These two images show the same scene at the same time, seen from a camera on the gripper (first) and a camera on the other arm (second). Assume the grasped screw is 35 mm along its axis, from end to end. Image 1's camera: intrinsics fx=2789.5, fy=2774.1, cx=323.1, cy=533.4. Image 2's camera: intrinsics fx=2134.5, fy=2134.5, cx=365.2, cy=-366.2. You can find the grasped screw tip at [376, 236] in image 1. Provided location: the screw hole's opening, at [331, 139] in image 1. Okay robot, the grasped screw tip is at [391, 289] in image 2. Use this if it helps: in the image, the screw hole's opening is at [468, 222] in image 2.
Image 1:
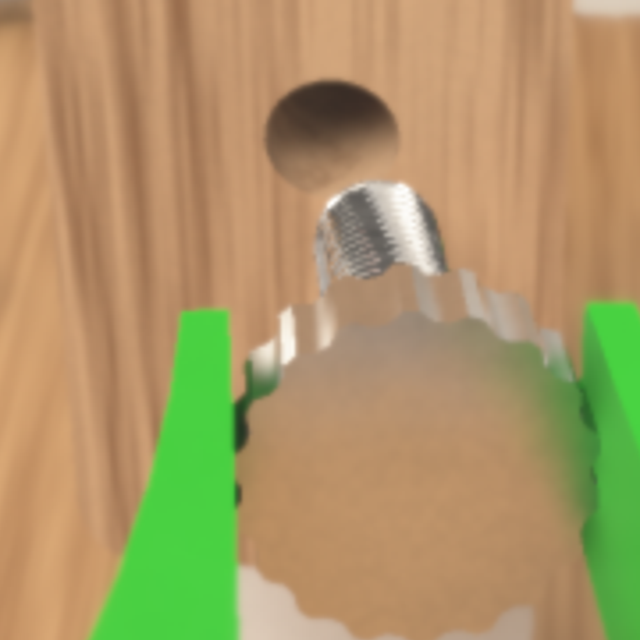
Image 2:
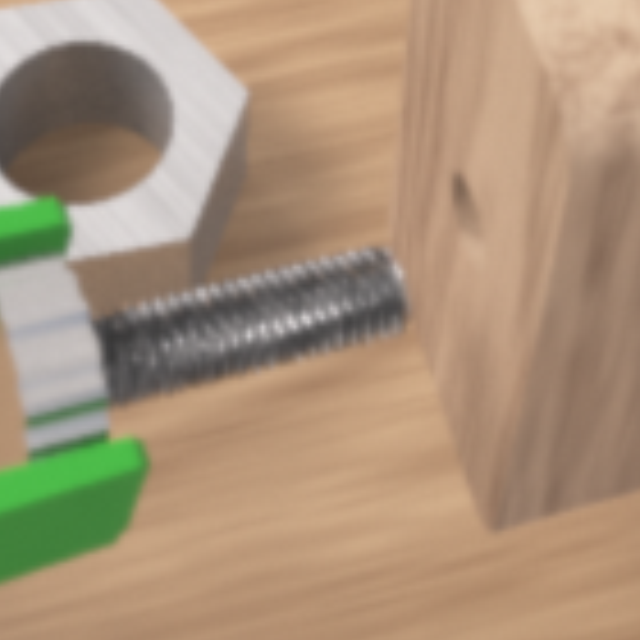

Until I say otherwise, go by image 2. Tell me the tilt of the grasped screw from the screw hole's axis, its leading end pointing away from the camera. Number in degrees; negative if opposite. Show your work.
If it were straight, the grasped screw would be seen about 80° from end-on
It's seen about 67° from end-on
Its back end leans 80 - 67 = 13° nearer to the camera, so its leading end points further from the camera
Answer: +13

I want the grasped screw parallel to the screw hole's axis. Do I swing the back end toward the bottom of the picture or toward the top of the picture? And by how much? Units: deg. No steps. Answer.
0 degrees

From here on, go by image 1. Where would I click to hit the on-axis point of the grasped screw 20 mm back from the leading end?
[397, 364]

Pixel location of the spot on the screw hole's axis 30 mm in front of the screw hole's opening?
[307, 409]

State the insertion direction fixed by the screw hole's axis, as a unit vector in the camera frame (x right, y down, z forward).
[0.05, -0.62, 0.79]

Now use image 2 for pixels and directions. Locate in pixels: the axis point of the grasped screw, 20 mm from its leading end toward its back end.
[174, 344]

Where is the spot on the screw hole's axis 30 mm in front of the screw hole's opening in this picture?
[131, 306]

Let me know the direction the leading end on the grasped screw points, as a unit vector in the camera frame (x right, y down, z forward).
[0.90, -0.10, 0.42]

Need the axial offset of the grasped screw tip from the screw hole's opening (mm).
7.8

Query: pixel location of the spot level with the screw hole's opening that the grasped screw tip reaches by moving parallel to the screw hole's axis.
[477, 267]

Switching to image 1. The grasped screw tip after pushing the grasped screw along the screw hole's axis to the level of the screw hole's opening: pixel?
[380, 172]
